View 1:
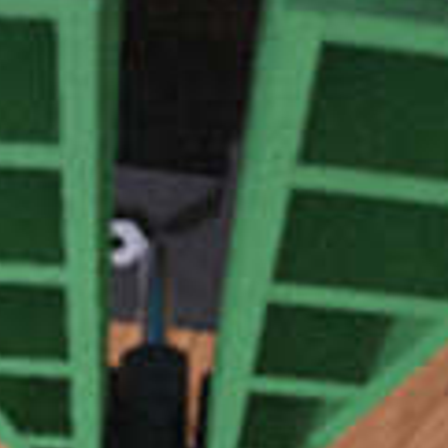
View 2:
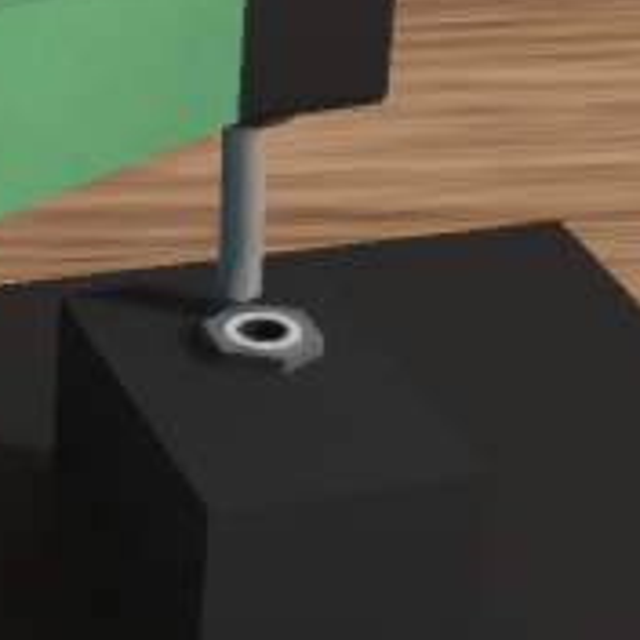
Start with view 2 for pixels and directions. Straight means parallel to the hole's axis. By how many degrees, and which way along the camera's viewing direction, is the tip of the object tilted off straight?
3° toward the camera
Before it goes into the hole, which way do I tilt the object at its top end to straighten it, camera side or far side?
Camera side
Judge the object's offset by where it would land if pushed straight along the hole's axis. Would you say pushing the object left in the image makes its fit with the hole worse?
Yes
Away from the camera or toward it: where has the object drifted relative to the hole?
Away from it
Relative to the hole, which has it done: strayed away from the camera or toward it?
away
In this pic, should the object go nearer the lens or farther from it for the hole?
Nearer
